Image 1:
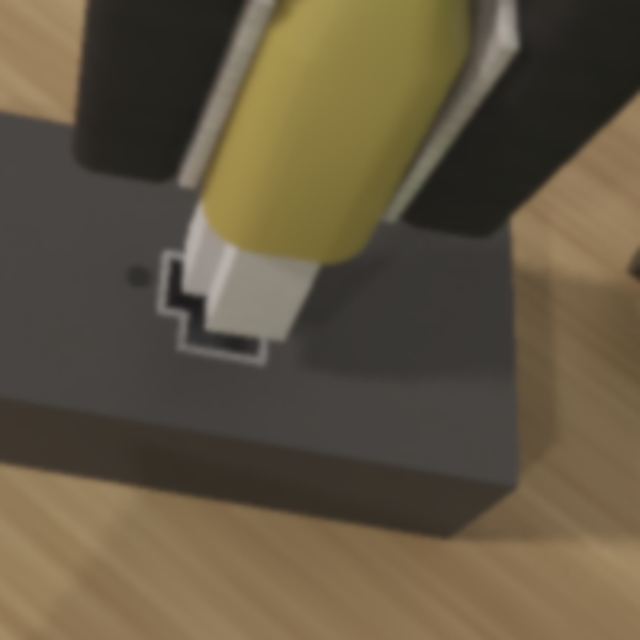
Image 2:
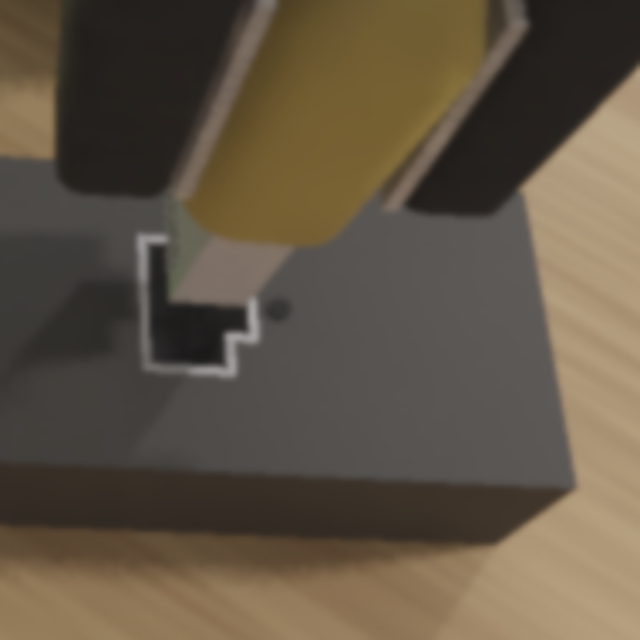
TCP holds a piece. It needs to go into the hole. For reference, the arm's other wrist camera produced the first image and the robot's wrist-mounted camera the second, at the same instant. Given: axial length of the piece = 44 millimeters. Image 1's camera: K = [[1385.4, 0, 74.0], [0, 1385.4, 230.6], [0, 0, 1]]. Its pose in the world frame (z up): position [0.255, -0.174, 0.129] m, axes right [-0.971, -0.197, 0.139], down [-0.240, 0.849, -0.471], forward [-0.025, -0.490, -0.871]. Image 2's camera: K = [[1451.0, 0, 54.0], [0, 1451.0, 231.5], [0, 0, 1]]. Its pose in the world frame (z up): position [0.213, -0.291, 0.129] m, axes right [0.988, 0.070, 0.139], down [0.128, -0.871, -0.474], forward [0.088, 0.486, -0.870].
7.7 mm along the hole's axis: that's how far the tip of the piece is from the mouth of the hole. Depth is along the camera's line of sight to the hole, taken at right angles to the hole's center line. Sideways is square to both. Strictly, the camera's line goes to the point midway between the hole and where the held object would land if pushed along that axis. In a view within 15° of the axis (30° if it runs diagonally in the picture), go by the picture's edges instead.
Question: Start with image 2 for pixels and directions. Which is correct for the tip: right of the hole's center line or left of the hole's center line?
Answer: Left
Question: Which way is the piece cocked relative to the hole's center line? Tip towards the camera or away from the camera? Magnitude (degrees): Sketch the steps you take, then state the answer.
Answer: Tip at (203, 240)
30 mm back along its center line: (331, 50)
If it were straight, that would be at (307, 26)
The difference has a component of 10.7 px towards the camera
At about 11.86 px/mm, that's 10.7 / 11.86 = 0.9 mm
Its upper end leans asin(0.9 / 30) = 2° that way, so its tip points away from the camera
=> 2° away
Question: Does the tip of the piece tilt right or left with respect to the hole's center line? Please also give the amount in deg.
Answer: 4° left
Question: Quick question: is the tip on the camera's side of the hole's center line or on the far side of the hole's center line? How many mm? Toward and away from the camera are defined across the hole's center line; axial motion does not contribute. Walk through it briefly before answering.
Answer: Image 2: tip at (203, 240), hole at (186, 304)
Image 1: tip at (247, 277), hole at (226, 293)
Let g be the gap along the axis, d the offset away from image 2's camera, and s the offset to the right in image 2
s ≈ -1.1 mm
In image 2 it looks 5.4 mm out along the axis: 0.48 g + 0.88 d + 0.01 s = 5.4
In image 1 it looks 2.0 mm out along the axis: 0.49 g - 0.87 d + 0.08 s = 2.0
Solving: g = 7.7 mm, d = 1.9 mm
=> 1.9 mm to the far side
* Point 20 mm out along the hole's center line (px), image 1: (285, 184)
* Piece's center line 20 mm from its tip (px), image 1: (301, 143)
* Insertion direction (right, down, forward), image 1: [-0.14, 0.47, 0.87]
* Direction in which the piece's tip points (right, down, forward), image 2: [-0.19, 0.42, 0.89]
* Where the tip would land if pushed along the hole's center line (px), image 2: (183, 281)
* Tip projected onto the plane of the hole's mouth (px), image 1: (226, 314)
